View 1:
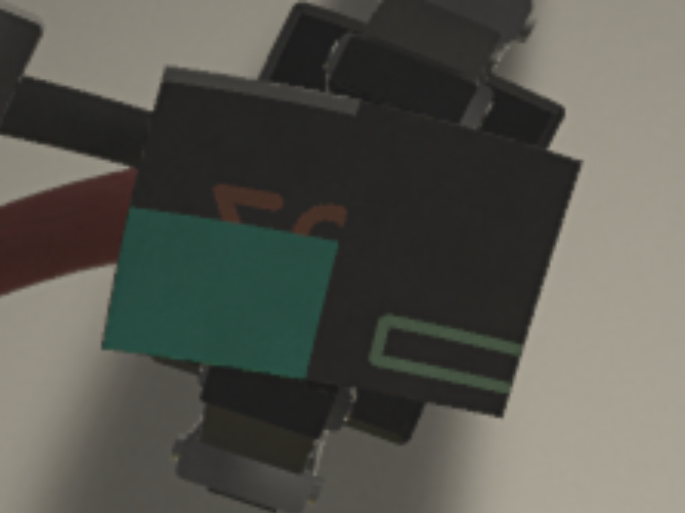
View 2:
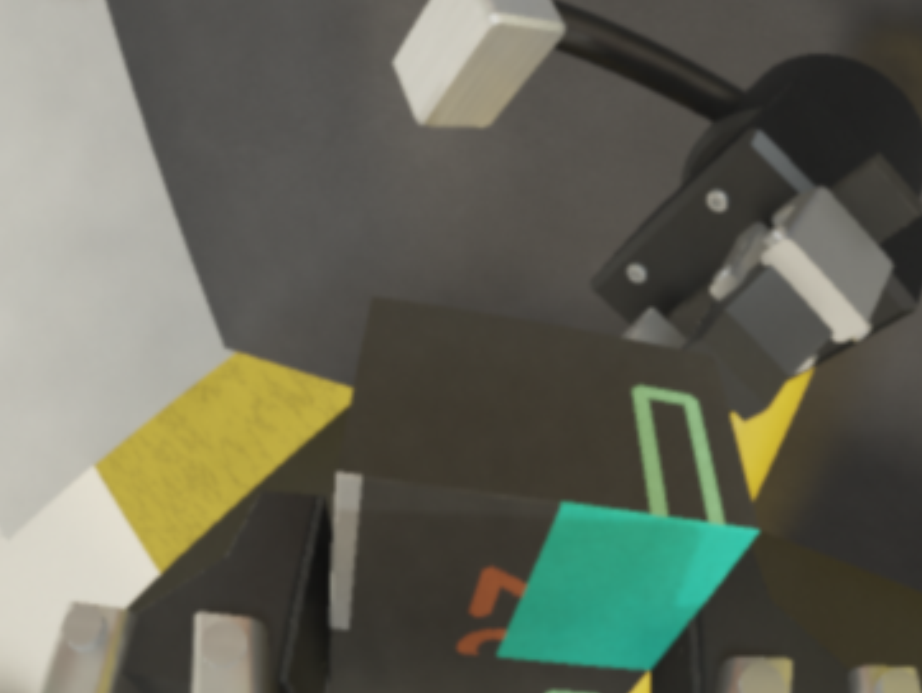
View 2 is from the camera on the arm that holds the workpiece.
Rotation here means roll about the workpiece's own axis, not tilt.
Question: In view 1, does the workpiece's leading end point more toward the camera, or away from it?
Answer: Toward

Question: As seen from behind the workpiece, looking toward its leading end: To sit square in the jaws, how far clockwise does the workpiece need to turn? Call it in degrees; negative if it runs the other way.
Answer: -8.3

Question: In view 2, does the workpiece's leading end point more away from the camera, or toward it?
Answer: Away
